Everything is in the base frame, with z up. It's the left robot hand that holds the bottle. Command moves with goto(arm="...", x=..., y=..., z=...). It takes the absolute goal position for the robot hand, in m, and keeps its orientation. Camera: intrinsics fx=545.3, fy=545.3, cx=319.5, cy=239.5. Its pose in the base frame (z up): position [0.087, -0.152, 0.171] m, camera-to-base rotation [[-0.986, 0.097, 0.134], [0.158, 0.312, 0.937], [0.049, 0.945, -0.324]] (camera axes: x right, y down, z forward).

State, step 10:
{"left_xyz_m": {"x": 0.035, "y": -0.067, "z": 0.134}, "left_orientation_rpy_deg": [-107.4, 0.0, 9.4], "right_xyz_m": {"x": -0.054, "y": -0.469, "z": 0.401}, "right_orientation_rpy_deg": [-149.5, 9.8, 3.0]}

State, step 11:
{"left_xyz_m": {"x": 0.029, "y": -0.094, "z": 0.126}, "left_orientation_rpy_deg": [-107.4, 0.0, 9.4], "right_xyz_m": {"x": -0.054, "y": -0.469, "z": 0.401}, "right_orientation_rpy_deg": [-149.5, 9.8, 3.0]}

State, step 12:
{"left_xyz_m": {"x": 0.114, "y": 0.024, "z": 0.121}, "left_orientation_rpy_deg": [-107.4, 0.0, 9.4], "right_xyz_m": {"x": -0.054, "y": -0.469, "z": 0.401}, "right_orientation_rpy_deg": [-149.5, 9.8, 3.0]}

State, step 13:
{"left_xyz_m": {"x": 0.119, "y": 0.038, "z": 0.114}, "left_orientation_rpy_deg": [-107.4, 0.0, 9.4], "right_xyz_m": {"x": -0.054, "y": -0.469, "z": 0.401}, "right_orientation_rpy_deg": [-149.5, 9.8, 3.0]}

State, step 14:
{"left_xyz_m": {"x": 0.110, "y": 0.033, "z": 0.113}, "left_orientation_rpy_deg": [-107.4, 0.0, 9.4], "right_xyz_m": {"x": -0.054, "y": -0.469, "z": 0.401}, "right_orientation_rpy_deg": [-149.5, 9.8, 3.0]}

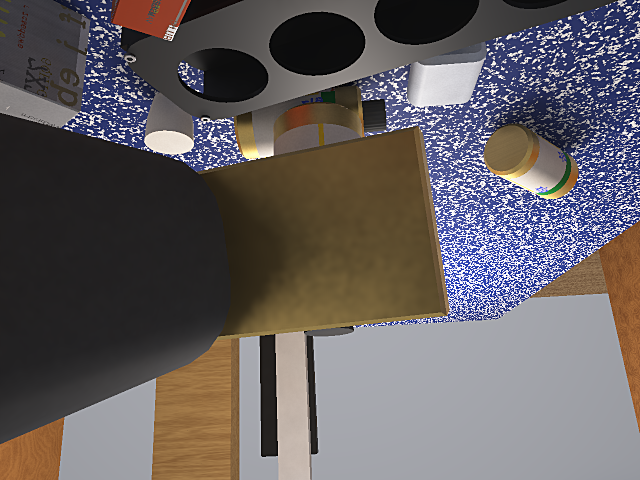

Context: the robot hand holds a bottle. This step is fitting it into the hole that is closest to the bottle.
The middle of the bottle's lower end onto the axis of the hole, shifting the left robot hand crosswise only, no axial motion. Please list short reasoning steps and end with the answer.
Now at {"x": 0.110, "y": 0.033, "z": 0.113}
Move by {"x": -0.002, "y": 0.000, "z": 0.000}
x: 0.110 - 0.002 = 0.108
y: 0.033 + 0.000 = 0.033
z: 0.113 + 0.000 = 0.113
Final answer: goto(arm="left", x=0.108, y=0.033, z=0.113)
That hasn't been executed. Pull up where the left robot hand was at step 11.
{"x": 0.029, "y": -0.094, "z": 0.126}
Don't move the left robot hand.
goto(arm="left", x=0.110, y=0.033, z=0.113)
